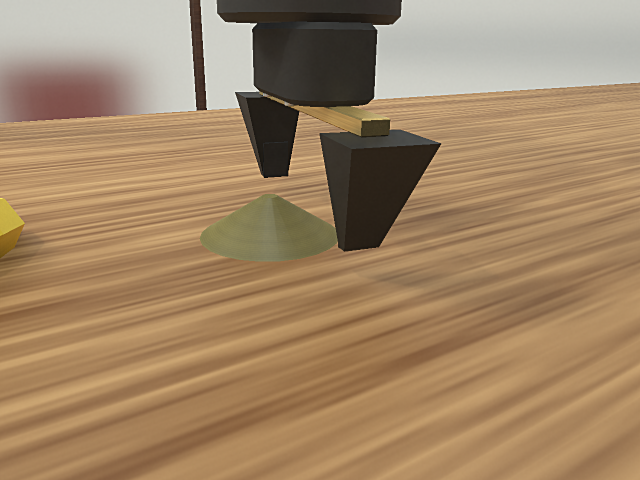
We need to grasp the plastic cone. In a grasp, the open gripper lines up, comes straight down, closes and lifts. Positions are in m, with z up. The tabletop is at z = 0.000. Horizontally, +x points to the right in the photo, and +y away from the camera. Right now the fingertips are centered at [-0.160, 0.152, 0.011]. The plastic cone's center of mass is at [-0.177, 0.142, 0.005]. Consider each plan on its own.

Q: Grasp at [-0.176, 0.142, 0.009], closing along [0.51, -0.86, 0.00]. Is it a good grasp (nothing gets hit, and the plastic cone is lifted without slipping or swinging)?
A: No.

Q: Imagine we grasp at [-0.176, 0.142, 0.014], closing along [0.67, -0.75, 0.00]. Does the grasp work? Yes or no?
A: No
